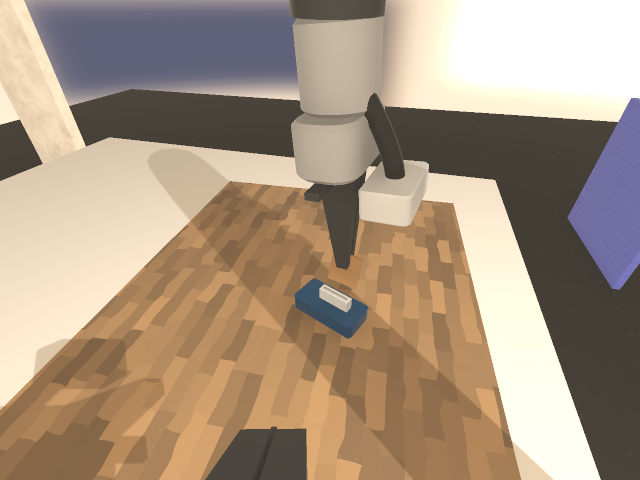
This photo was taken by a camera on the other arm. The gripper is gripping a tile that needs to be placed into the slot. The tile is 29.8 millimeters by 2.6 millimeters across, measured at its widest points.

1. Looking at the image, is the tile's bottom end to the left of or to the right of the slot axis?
Right
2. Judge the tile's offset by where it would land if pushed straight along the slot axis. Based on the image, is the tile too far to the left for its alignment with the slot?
No
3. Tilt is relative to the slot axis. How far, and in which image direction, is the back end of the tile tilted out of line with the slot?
7.3° to the right
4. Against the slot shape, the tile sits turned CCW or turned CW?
CCW
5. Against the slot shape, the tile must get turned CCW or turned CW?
CW
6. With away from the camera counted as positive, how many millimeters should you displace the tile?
3.6 mm
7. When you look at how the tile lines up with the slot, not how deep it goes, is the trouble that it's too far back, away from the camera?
No
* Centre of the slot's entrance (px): (335, 293)
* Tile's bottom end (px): (341, 282)
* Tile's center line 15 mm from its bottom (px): (344, 271)
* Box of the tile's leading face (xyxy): [327, 276, 355, 289]
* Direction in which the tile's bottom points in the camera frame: [-0.13, 0.79, 0.60]
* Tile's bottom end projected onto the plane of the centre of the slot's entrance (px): (340, 296)
